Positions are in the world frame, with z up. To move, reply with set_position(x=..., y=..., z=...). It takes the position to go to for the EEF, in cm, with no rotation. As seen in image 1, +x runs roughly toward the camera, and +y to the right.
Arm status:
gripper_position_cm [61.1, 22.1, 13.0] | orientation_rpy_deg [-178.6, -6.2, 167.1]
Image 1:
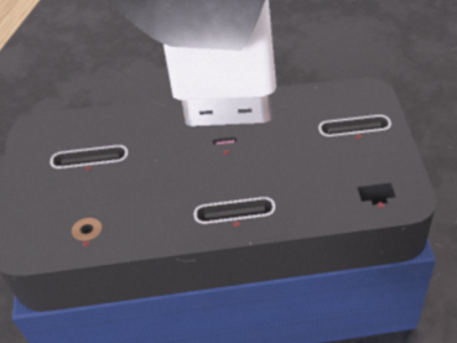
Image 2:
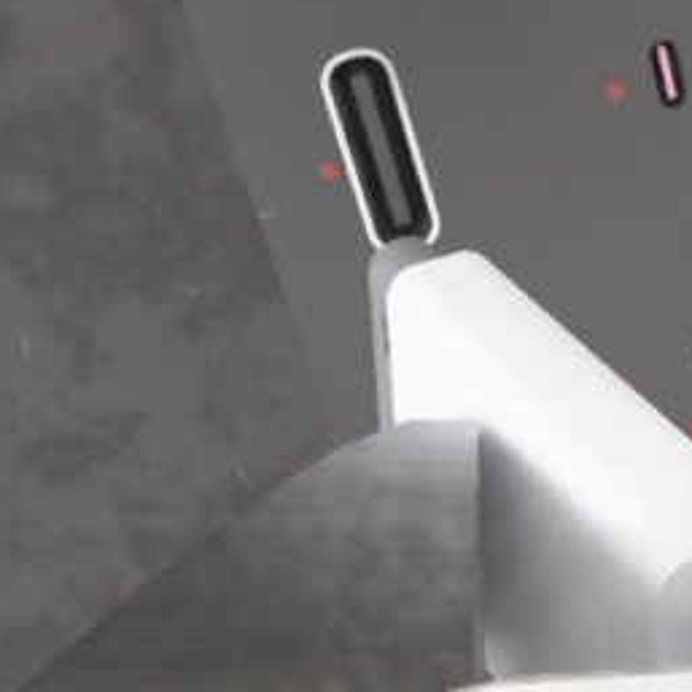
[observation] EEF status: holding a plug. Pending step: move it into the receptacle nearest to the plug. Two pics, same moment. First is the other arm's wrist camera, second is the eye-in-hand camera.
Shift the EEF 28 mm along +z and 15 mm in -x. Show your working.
Now at [61.1, 22.1, 13.0]
Move by [-1.5, 0.0, 2.8]
x: 61.1 - 1.5 = 59.6
y: 22.1 + 0.0 = 22.1
z: 13.0 + 2.8 = 15.8
=> set_position(x=59.6, y=22.1, z=15.8)
